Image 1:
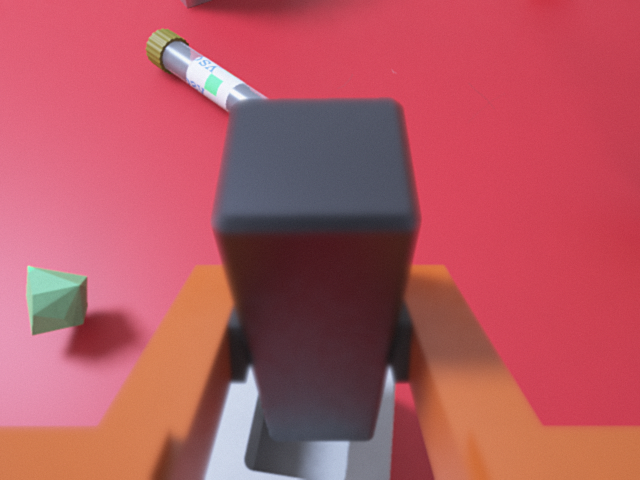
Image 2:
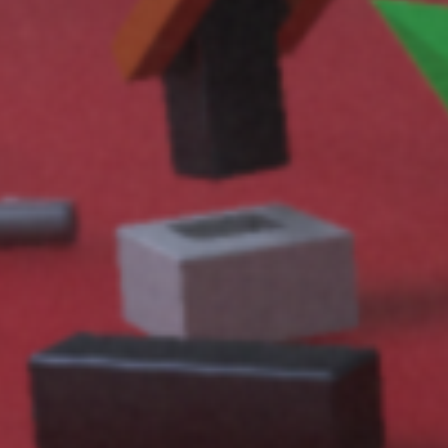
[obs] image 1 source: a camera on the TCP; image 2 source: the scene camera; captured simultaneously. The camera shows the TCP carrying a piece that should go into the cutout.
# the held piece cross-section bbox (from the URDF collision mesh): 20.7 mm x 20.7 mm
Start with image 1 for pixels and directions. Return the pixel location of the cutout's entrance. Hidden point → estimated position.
[301, 424]
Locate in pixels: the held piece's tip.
[321, 392]
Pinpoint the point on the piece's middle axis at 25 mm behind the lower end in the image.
[320, 335]
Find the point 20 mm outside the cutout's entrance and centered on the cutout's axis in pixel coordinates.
[298, 395]
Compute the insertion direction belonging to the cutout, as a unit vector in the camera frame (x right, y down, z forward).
[0.00, 0.57, 0.82]
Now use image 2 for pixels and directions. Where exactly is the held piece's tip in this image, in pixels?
[231, 171]
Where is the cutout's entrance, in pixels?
[224, 226]
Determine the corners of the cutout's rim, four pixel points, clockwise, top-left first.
[162, 225], [253, 211], [289, 227], [195, 241]
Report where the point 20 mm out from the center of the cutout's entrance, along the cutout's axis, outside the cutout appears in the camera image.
[218, 138]
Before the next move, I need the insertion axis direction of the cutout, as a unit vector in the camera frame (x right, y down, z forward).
[0.10, 0.95, 0.30]
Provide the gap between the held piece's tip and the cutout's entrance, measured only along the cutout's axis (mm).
11.3
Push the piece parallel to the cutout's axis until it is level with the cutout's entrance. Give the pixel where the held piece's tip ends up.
[235, 220]
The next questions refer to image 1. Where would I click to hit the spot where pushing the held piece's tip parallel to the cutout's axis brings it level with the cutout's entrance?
[321, 408]
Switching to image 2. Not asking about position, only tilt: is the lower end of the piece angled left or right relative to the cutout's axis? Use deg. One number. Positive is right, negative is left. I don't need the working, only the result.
2
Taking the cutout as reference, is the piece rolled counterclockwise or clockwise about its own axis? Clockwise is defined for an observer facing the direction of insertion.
Counterclockwise
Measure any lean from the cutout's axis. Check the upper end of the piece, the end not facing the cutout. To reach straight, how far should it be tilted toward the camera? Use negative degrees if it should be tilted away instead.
3°
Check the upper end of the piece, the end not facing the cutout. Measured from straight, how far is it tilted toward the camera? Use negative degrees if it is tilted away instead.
-3°
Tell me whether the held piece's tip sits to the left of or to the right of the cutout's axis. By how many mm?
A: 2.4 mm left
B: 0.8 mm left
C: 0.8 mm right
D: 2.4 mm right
D
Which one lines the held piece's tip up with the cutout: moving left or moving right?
Left
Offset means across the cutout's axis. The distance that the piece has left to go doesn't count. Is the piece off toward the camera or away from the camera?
away from the camera
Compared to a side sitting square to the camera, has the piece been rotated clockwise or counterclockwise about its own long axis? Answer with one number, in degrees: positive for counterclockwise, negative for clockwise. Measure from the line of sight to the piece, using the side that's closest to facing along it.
28
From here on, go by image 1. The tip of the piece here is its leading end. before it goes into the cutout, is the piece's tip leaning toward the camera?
yes
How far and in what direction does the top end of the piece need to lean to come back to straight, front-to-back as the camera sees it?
4° toward the camera
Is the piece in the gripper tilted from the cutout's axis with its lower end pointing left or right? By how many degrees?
1° right
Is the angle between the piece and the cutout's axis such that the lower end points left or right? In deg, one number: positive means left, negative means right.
-1
